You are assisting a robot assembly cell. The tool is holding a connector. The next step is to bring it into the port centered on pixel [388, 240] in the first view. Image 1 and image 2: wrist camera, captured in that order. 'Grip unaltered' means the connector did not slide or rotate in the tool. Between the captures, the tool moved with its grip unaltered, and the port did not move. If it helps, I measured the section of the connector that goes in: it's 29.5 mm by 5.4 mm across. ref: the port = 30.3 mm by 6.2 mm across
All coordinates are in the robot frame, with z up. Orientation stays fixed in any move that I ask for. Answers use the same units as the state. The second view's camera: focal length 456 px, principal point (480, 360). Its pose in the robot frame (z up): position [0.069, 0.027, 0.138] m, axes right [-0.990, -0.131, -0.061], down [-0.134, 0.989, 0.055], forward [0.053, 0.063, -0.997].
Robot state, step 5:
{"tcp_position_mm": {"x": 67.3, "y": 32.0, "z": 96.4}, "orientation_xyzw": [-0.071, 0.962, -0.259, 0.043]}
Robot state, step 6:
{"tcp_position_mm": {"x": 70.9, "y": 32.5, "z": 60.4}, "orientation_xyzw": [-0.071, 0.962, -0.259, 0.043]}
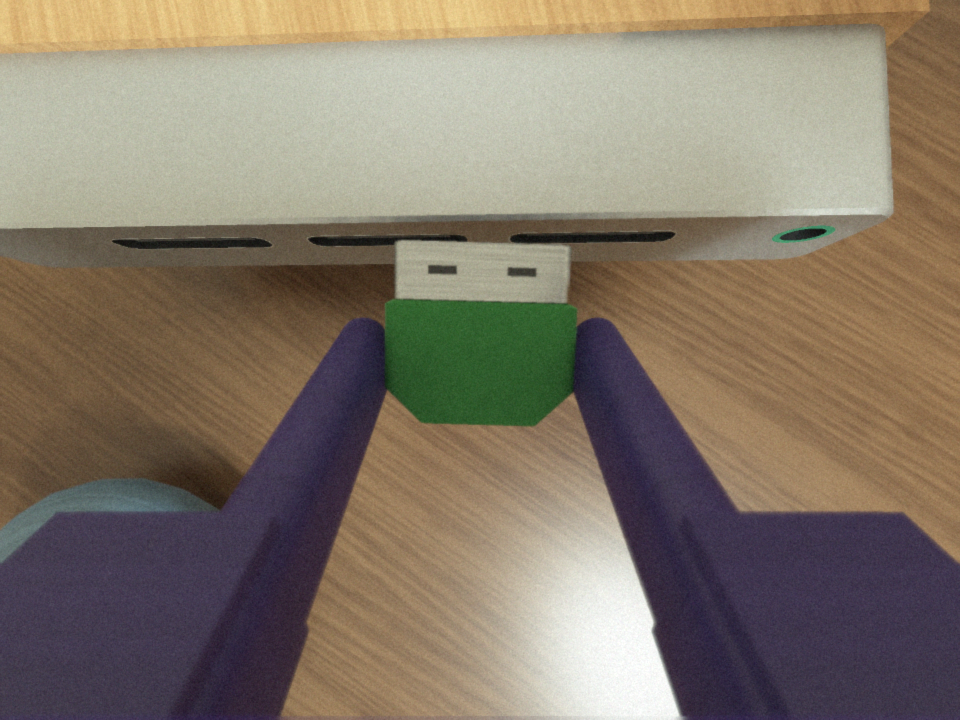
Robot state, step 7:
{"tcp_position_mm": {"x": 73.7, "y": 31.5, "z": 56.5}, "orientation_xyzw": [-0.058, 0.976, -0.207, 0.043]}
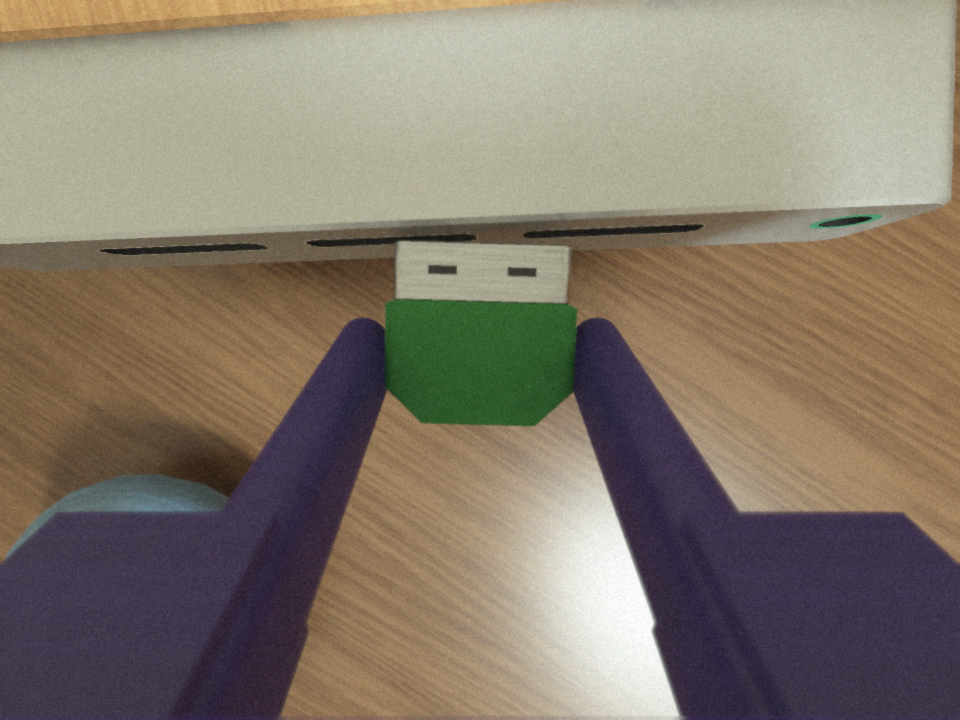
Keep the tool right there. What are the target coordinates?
{"x": 73.7, "y": 31.5, "z": 56.5}
